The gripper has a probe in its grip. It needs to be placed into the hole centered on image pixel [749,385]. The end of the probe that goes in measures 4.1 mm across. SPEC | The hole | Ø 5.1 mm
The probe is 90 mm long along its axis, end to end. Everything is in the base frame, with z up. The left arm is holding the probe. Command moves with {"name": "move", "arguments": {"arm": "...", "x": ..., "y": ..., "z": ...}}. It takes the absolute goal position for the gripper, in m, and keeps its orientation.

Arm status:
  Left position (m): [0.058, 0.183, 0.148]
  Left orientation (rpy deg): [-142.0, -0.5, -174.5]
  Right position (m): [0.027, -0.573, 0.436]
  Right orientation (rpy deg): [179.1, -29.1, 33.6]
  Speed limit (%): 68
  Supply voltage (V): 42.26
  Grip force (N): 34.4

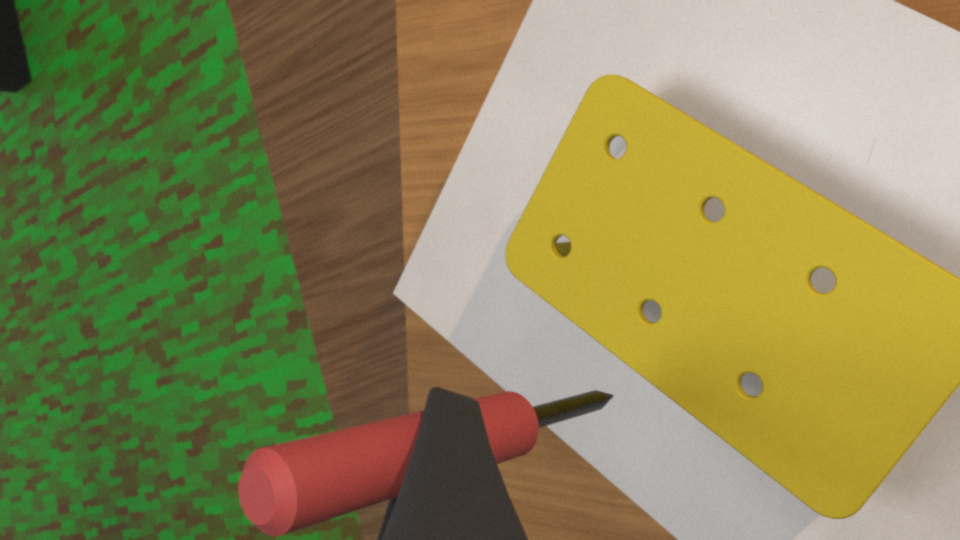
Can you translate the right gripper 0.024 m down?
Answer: {"name": "move", "arguments": {"arm": "right", "x": 0.027, "y": -0.573, "z": 0.412}}
